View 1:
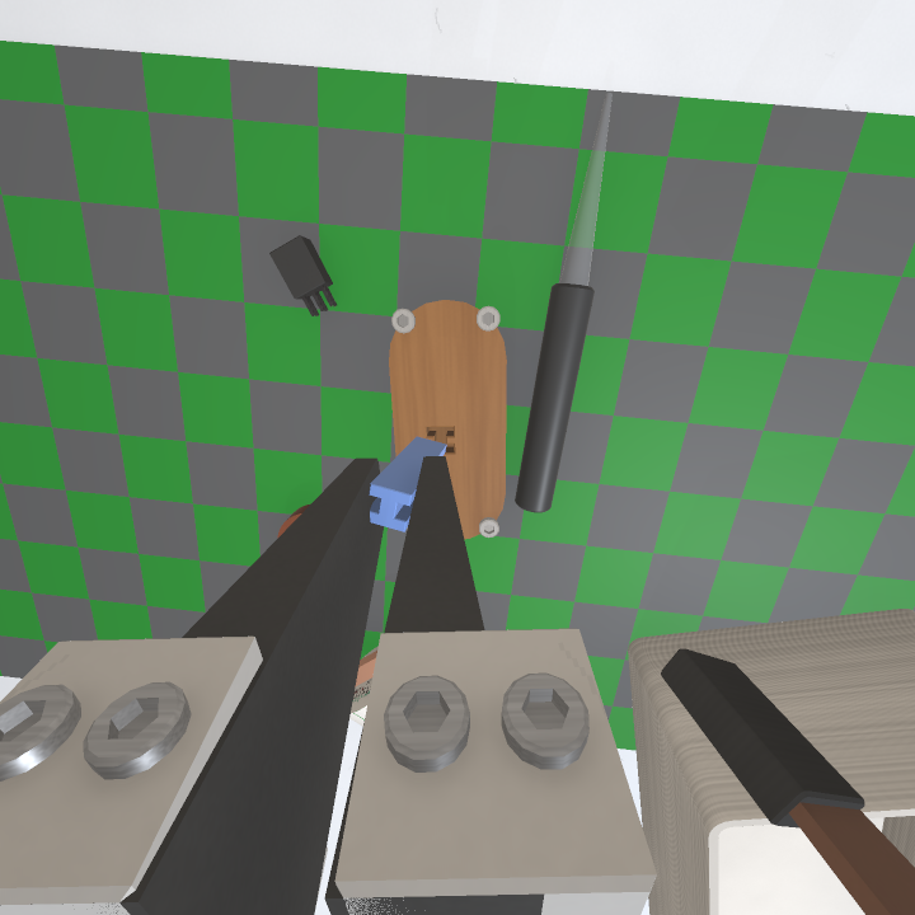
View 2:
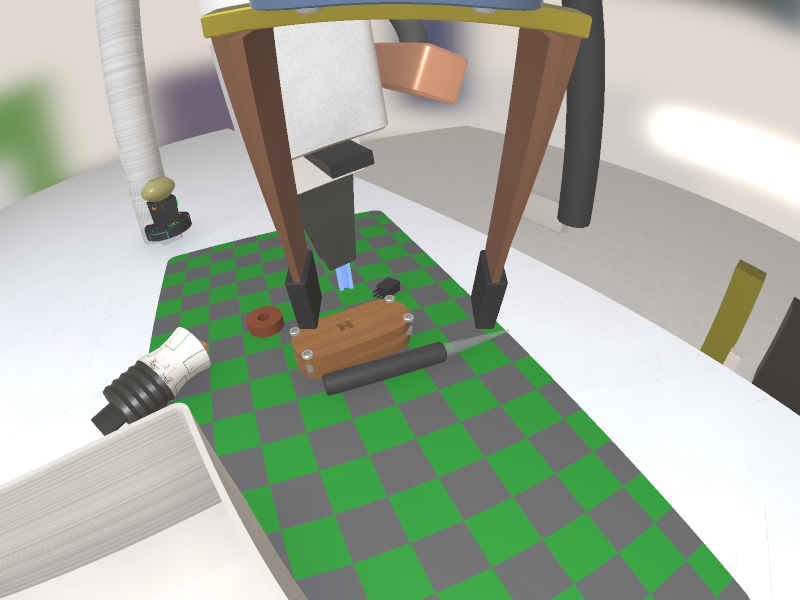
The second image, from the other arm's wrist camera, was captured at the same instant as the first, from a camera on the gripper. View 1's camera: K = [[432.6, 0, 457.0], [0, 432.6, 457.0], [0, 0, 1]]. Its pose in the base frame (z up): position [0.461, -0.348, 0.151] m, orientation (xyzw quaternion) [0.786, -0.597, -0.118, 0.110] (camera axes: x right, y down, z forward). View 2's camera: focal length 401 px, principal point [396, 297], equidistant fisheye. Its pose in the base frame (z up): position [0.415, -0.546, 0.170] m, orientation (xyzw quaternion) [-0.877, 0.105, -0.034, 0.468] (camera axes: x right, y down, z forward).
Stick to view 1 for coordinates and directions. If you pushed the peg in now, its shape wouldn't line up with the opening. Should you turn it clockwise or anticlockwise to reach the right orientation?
Turn it anticlockwise.
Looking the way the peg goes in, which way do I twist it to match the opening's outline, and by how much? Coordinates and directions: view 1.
Counterclockwise, 14°
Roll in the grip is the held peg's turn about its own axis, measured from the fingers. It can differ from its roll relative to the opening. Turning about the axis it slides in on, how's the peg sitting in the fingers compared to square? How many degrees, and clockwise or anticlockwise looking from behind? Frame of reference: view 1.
14 degrees clockwise
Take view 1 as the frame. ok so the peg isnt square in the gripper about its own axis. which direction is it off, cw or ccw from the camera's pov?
cw
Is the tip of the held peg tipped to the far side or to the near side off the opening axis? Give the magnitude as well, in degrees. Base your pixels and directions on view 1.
near side, 3 deg
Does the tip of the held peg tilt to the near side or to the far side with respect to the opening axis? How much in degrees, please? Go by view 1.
near side, 3 deg
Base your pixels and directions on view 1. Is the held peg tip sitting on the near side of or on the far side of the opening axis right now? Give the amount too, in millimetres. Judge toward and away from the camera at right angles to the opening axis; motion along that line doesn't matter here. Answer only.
near side, 3 mm
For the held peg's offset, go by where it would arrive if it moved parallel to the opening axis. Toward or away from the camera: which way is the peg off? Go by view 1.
Toward the camera
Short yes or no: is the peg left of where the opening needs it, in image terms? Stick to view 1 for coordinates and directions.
Yes
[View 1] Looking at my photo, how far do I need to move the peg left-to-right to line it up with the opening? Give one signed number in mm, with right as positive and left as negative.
+2 mm
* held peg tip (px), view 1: [428, 454]
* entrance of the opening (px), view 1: [440, 440]
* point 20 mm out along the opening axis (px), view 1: [433, 460]
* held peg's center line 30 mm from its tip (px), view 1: [392, 502]
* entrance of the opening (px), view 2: [345, 324]
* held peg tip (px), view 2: [345, 286]
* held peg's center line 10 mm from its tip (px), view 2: [343, 271]
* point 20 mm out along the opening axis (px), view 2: [341, 298]
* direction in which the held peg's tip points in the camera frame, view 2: [0.10, 0.88, 0.47]
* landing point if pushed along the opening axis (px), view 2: [350, 322]
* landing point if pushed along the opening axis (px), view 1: [438, 428]
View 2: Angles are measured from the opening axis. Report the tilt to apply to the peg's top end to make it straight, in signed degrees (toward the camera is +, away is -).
+7°
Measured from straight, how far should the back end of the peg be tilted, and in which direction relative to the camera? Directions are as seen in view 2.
7°, toward the camera
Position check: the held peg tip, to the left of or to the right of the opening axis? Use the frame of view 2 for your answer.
right
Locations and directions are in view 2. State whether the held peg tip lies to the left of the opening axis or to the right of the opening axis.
right
